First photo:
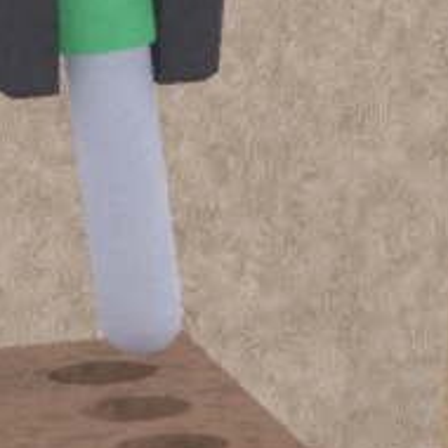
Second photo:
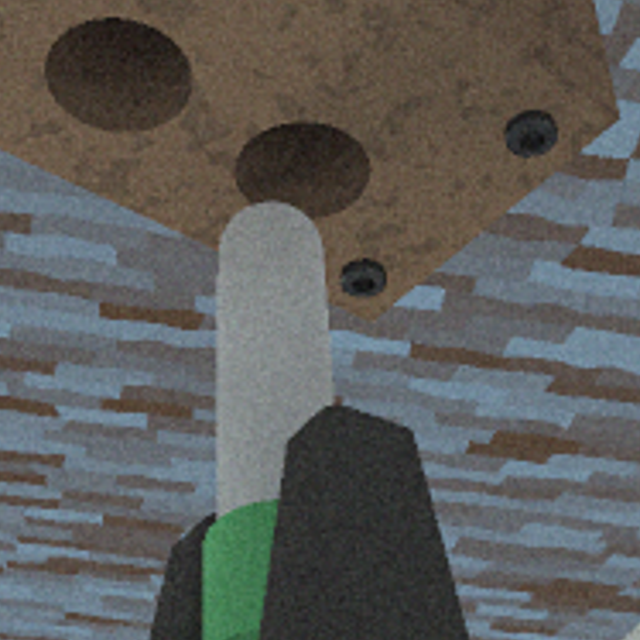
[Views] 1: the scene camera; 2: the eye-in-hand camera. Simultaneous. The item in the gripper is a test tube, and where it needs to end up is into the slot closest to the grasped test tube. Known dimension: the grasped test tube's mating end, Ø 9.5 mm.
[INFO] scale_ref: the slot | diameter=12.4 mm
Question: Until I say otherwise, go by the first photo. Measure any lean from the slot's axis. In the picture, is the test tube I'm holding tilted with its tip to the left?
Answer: No
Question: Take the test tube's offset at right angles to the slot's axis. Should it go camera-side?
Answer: Yes.
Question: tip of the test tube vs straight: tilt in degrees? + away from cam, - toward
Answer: +2°
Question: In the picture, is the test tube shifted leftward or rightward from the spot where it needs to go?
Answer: It's shifted rightward.
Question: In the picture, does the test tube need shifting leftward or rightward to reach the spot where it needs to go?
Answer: It needs shifting leftward.
